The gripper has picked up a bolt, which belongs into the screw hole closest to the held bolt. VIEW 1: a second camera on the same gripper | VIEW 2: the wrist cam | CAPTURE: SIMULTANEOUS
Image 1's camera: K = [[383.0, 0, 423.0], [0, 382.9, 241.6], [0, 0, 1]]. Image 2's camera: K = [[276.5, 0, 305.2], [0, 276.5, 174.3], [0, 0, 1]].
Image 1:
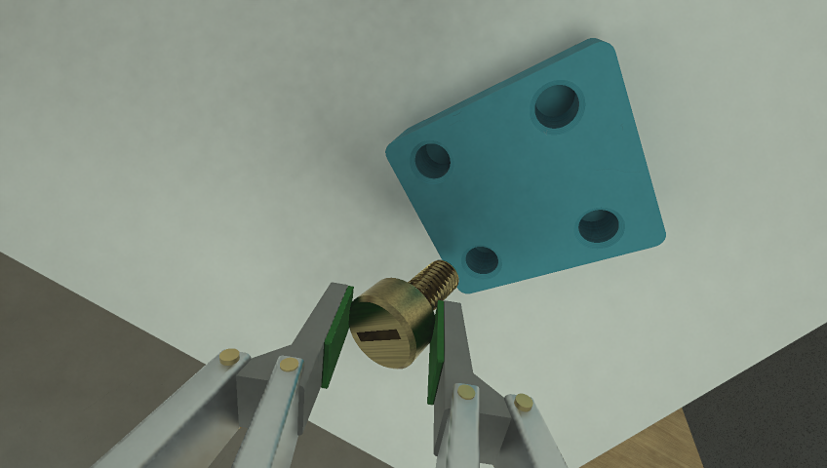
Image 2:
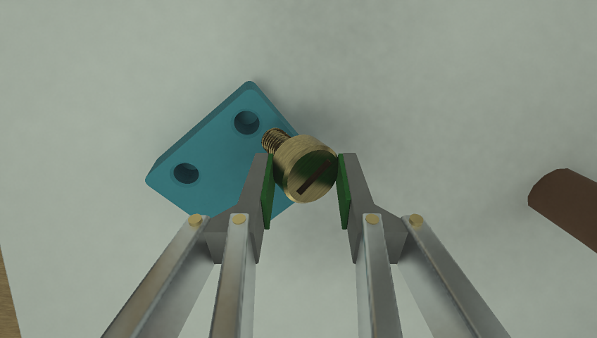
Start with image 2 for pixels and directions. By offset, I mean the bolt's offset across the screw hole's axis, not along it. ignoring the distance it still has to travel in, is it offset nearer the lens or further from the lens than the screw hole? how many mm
further from the lens, 4 mm

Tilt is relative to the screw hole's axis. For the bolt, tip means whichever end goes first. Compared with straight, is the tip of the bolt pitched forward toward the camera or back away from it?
The tip is pitched forward toward the camera.

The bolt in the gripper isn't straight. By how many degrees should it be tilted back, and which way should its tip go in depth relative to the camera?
2°, tip away from the camera

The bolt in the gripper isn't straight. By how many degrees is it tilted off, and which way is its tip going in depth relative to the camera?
2°, tip toward the camera

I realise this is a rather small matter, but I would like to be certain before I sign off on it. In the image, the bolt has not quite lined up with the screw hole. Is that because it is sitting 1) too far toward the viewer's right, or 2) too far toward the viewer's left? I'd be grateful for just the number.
1

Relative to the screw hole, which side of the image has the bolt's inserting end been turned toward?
Left
